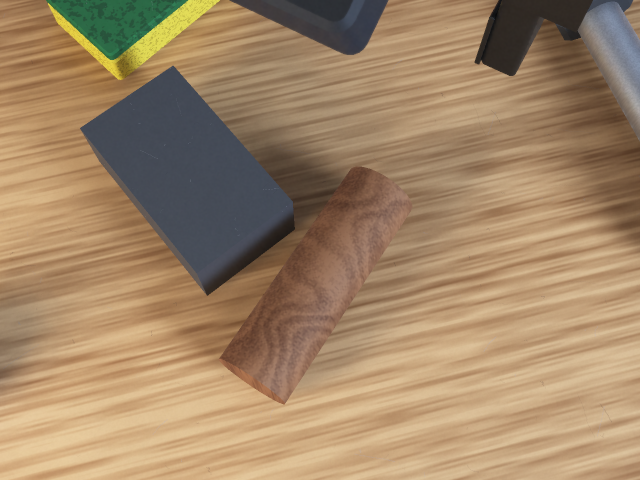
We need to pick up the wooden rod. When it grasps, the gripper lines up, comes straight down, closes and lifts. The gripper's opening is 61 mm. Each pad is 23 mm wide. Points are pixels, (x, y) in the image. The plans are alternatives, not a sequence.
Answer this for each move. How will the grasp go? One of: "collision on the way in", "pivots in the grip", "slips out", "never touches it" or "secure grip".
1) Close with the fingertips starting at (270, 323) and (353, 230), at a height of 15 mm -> collision on the way in
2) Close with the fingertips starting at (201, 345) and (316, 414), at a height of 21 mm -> secure grip
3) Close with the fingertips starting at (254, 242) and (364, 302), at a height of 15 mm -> collision on the way in
